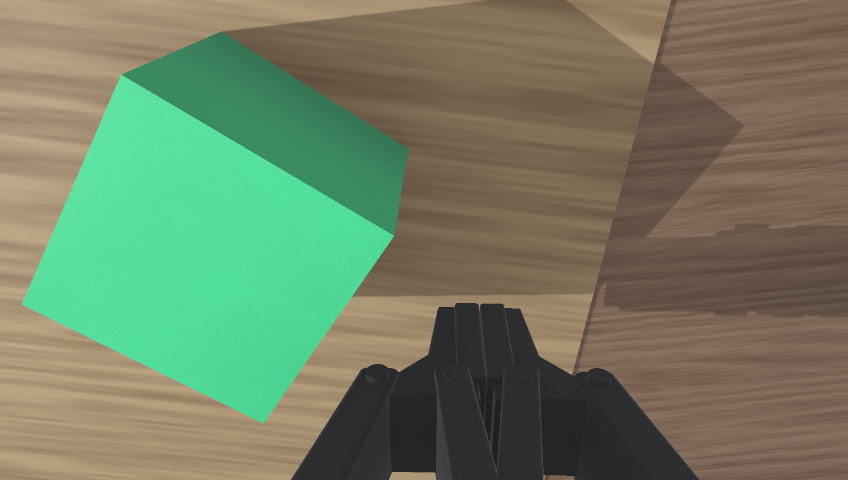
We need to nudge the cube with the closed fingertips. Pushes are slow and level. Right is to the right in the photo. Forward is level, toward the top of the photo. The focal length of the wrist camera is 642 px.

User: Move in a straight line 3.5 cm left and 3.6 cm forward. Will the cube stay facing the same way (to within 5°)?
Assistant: No.

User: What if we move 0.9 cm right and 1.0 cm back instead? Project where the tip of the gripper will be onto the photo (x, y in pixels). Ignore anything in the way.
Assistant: (514, 375)

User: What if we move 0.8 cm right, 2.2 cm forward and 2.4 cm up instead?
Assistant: (529, 319)
